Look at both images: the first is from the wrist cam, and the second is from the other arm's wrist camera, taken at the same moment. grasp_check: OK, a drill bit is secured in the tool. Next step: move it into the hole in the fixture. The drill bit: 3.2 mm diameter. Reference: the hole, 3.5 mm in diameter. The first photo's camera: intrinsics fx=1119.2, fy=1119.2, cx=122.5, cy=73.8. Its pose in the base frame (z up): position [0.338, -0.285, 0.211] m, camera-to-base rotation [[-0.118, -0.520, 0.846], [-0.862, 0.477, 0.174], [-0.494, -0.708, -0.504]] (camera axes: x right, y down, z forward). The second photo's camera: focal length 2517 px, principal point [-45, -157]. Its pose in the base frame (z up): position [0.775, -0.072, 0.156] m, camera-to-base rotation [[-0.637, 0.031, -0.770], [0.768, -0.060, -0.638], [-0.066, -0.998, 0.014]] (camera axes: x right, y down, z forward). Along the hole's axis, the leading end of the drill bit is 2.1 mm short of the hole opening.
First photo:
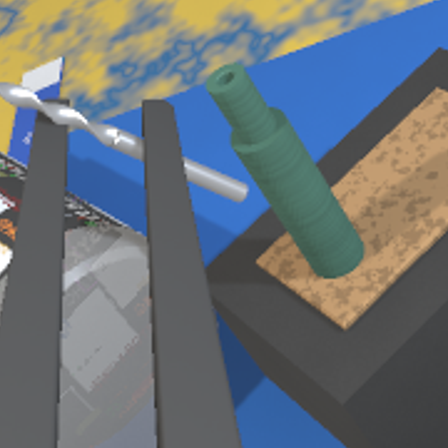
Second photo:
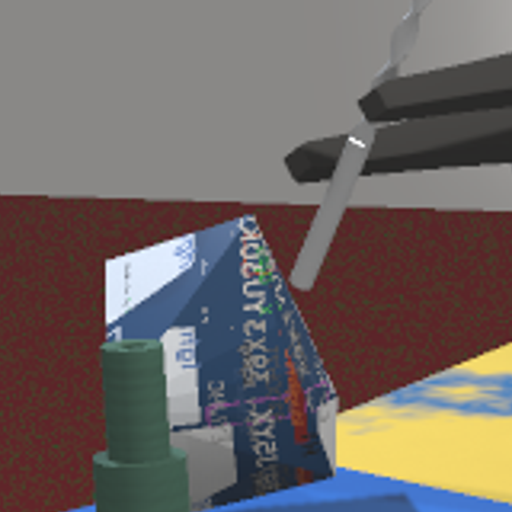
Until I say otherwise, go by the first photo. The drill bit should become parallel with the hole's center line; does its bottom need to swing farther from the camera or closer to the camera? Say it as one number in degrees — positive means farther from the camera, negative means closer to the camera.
10
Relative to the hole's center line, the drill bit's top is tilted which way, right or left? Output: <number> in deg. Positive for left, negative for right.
30
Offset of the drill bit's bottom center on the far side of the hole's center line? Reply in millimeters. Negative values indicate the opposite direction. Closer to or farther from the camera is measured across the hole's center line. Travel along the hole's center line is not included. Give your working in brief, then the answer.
The first photo: bottom at [243, 194], hole at [224, 77]
The second photo: bottom at [299, 284], hole at [131, 345]
Let g be the gap along the axis, d the offset away from the first photo's camera, and s the offset to the right in the first photo
s ≈ -8.2 mm
In the first photo it looks -17.5 mm out along the axis: 0.84 g + 0.55 d + 0.01 s = -17.5
In the second photo it looks 6.9 mm out along the axis: 0.98 g - 0.16 d + 0.09 s = 6.9
Solving: g = 2.1 mm, d = -34.9 mm
Answer: -34.9
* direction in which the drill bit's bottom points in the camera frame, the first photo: [0.87, 0.40, 0.28]
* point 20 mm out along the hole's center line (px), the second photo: [121, 189]
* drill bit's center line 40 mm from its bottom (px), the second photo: [403, 39]
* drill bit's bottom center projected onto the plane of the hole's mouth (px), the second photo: [300, 299]
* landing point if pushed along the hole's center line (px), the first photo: [249, 202]
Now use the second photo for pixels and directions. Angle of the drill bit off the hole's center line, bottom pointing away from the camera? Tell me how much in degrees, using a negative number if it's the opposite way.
22
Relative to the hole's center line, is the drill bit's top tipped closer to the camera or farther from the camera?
closer
